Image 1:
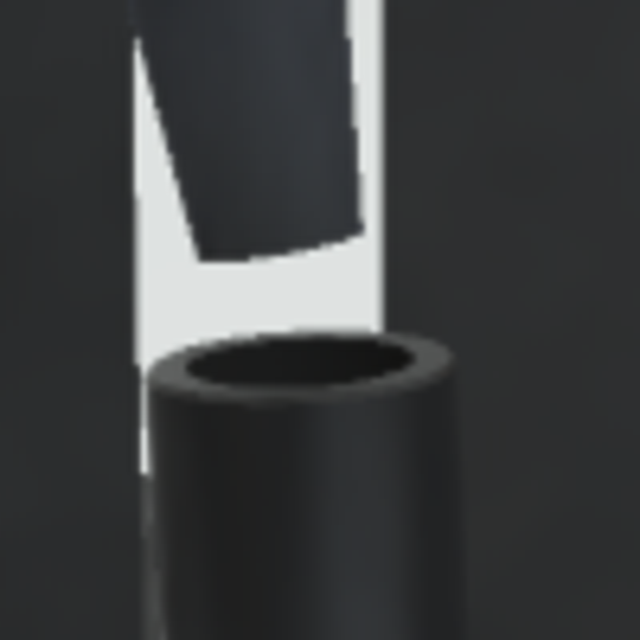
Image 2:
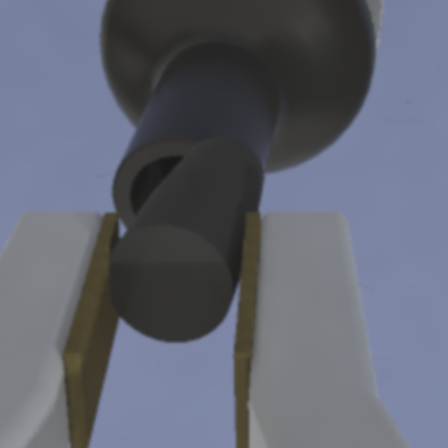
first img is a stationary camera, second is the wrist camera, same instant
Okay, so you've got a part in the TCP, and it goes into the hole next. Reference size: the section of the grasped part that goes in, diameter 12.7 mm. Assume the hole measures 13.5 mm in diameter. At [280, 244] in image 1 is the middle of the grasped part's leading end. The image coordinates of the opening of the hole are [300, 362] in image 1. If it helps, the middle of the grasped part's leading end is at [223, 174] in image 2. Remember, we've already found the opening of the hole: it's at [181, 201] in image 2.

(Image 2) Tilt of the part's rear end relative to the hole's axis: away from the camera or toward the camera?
Toward

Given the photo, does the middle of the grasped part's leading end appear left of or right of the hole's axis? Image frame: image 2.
Right

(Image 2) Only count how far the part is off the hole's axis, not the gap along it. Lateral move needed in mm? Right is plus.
-4.0 mm

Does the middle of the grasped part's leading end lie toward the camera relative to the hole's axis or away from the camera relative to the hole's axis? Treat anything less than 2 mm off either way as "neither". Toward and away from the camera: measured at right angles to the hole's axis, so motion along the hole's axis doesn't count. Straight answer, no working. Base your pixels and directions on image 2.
Toward

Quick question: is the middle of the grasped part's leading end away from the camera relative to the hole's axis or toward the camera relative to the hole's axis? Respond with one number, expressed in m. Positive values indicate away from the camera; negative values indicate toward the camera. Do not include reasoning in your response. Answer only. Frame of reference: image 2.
-0.0092
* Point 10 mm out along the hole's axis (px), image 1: [290, 188]
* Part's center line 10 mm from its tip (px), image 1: [251, 73]
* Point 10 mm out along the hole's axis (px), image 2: [164, 246]
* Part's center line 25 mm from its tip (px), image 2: [173, 274]
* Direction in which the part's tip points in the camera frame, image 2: [0.14, -0.28, 0.95]
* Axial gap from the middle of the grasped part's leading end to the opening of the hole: 0.0049 m
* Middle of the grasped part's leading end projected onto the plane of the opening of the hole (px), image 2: [230, 154]
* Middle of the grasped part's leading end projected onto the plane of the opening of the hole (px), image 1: [285, 327]
